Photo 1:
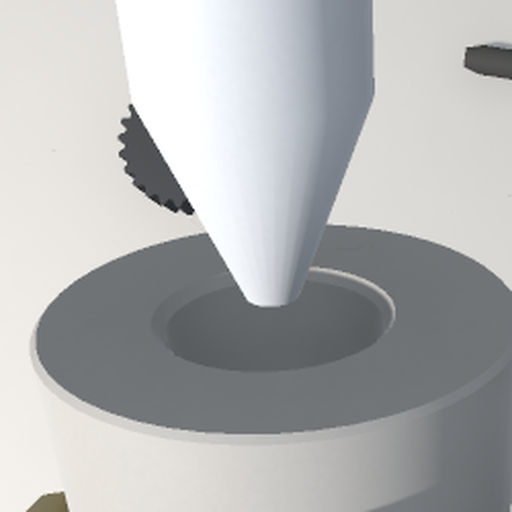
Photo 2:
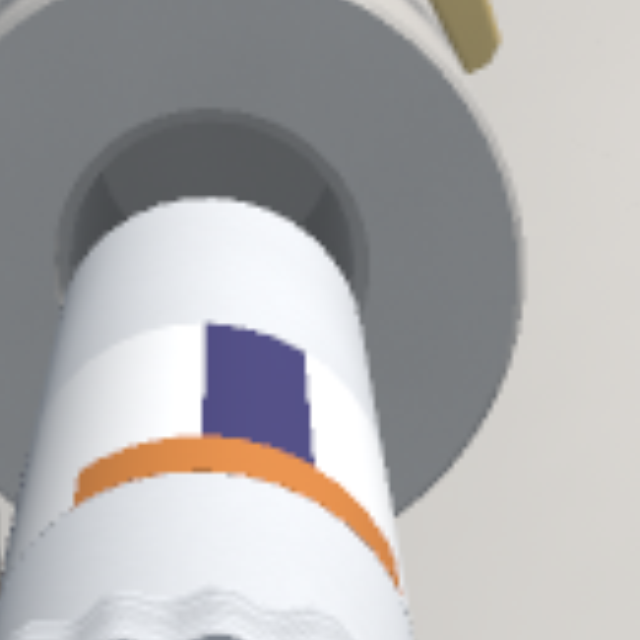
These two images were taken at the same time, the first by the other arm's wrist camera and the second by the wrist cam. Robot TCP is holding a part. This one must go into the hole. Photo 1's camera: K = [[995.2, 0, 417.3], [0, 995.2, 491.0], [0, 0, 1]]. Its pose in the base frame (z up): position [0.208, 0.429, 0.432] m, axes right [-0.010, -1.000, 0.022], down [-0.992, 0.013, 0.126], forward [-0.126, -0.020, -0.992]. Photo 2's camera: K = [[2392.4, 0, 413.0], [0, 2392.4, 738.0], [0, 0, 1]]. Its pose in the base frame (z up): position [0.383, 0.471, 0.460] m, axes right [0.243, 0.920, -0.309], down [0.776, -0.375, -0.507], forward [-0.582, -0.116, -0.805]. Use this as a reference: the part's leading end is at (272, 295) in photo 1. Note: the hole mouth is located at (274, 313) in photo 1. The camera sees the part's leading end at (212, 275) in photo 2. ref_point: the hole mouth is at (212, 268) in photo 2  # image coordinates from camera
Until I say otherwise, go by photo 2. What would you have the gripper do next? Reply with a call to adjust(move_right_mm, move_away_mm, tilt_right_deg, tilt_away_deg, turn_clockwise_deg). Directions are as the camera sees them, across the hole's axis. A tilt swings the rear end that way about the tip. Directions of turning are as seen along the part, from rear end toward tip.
adjust(0.0, 0.0, 0, 0, 0)
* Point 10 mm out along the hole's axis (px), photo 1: (267, 234)
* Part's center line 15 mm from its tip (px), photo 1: (261, 170)
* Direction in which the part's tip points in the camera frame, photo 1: [0.00, 0.81, 0.58]
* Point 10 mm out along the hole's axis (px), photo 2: (211, 298)
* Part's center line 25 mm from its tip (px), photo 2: (210, 356)
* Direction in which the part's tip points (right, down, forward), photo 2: [-0.07, -0.44, 0.89]
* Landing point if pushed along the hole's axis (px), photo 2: (212, 268)
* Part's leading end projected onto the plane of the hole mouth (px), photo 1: (274, 313)
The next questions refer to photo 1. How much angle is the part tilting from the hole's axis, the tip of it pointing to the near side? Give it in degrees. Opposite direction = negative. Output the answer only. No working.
0
